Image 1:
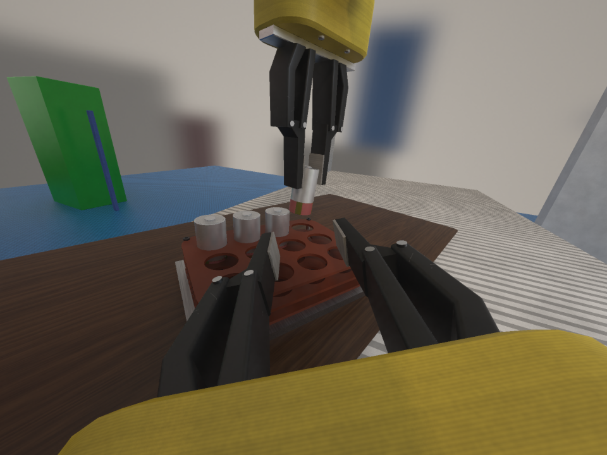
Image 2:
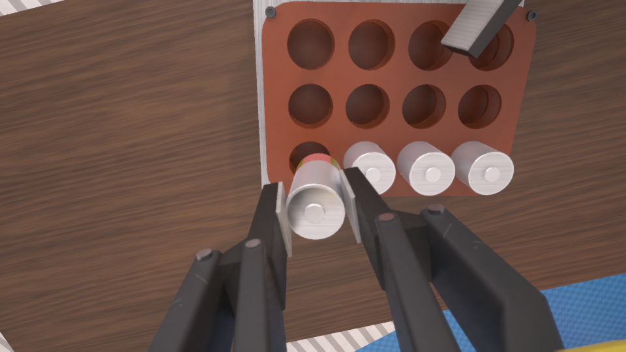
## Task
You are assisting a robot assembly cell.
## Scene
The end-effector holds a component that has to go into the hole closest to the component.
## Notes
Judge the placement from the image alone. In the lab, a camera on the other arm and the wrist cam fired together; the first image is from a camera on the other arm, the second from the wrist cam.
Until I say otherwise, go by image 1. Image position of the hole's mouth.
[302, 227]
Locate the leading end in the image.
[299, 211]
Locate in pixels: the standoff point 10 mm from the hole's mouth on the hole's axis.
[303, 219]
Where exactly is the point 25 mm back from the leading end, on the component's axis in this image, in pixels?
[303, 190]
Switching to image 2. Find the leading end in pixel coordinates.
[318, 175]
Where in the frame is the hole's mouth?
[310, 162]
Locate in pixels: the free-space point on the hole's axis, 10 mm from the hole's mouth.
[310, 167]
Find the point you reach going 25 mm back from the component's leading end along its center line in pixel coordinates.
[317, 191]
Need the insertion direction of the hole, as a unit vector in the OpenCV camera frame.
[-0.04, -0.34, 0.94]
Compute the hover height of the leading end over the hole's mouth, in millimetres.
19.4
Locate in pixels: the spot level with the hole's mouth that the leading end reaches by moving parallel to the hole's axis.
[316, 164]
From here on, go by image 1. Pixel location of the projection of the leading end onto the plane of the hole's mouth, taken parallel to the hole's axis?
[298, 227]
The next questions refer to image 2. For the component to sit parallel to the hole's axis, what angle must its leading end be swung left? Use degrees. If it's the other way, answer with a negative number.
5
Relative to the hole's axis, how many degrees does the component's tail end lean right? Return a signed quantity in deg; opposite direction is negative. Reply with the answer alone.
-5
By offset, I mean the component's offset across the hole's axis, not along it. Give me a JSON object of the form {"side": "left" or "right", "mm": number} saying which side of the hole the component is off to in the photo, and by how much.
{"side": "right", "mm": 3.7}
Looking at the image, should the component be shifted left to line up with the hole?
Yes
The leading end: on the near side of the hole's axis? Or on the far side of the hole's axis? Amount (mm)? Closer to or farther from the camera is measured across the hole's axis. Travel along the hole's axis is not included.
2.4 mm to the far side
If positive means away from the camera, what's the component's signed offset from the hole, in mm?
+2.4 mm
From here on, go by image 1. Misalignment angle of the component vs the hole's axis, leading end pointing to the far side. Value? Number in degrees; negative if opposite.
-3
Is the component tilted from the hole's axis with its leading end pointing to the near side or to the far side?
near side
